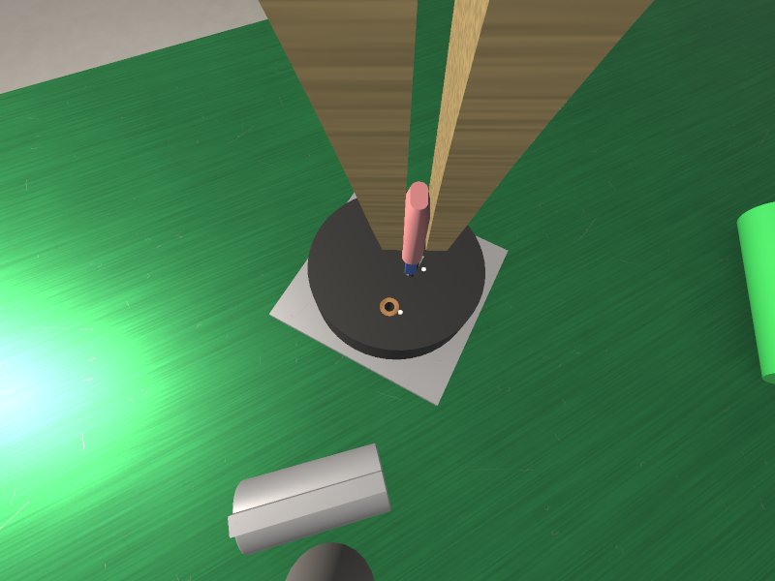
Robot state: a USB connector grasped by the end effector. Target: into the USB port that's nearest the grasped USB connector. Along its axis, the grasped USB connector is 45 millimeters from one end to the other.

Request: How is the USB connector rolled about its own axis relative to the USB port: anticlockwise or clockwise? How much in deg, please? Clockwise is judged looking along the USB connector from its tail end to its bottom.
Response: 26.2 deg anticlockwise

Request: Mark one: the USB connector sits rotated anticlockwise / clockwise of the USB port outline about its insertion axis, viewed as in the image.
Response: anticlockwise

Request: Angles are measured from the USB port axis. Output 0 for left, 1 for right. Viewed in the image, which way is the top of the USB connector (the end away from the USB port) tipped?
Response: 0

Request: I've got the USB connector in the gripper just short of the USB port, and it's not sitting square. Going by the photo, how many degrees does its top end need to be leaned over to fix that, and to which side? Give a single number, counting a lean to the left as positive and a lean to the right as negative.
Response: -2.1°

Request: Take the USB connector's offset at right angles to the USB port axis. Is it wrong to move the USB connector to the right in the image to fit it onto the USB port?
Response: No

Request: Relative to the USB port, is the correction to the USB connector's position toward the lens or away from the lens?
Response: Away from the lens

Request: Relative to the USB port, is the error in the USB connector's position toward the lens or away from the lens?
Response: Toward the lens

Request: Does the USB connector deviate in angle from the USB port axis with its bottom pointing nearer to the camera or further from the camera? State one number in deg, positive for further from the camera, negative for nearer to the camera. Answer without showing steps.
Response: +2.1

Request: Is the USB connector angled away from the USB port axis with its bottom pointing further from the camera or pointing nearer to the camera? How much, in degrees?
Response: 2.1 deg further
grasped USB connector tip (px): (410, 261)
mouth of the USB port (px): (413, 264)
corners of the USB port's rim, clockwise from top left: (414, 251), (424, 256), (412, 277), (402, 272)
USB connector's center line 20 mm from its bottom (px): (413, 238)
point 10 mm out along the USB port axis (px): (415, 253)
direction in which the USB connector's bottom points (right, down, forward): [0.01, 0.33, 0.94]
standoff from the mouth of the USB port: 11.4 mm
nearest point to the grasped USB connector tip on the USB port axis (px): (416, 252)
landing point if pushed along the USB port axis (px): (407, 273)
